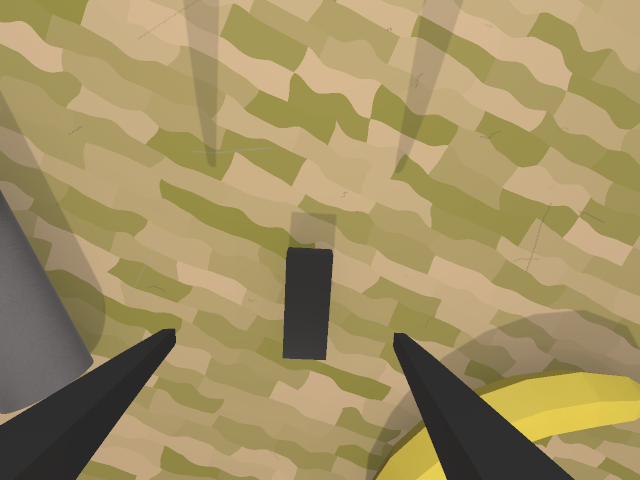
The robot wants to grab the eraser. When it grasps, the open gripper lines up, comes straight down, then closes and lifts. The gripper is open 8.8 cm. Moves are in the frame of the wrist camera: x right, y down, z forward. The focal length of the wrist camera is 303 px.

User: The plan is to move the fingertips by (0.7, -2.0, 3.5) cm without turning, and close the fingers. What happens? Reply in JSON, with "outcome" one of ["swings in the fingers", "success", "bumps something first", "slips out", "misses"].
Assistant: {"outcome": "success"}

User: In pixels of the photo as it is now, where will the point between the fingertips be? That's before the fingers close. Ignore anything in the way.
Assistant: (305, 277)
